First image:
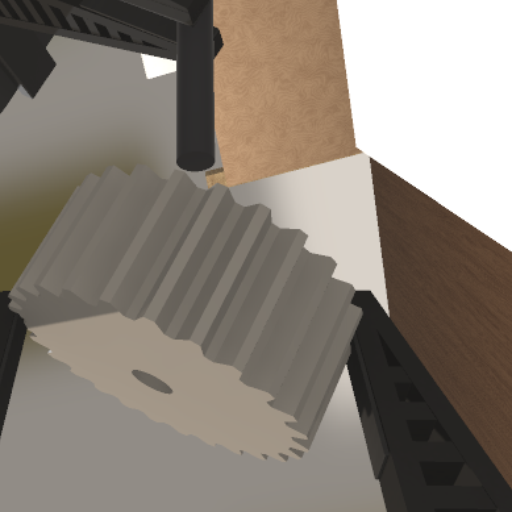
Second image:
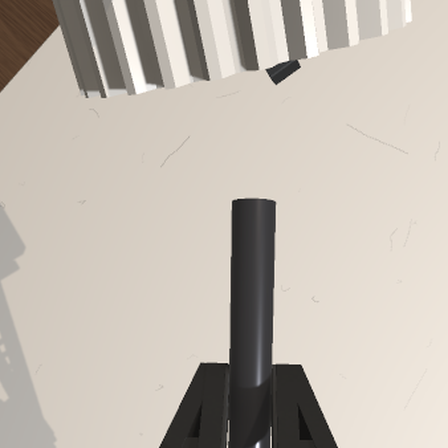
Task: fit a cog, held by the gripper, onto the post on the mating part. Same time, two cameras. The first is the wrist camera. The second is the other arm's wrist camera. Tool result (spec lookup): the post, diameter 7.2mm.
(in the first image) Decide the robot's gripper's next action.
Tilt the cog's rear end 26° right and 7° to the far side, pivoting on its leading end. Move the cog 2.3 mm left and 3.0 mm to the far side. Then guide it straight on.
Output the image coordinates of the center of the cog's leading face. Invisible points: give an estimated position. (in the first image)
(209, 273)
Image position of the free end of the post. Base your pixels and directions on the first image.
(195, 161)
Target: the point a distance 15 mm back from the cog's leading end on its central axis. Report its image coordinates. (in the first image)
(170, 346)
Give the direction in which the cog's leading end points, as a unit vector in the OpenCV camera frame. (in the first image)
[0.46, -0.84, 0.30]
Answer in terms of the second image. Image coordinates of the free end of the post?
(253, 201)
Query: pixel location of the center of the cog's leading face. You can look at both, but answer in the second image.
(242, 55)
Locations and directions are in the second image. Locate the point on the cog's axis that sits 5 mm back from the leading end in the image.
(235, 20)
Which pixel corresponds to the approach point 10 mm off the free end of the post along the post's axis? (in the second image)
(255, 137)
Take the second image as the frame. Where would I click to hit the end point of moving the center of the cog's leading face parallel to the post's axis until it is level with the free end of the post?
(239, 204)
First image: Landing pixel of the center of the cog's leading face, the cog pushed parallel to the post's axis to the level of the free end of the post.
(208, 152)
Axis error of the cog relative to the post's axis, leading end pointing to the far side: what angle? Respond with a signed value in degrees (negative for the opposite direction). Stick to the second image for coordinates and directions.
24
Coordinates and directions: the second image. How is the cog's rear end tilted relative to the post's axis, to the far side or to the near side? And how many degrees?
24° to the near side
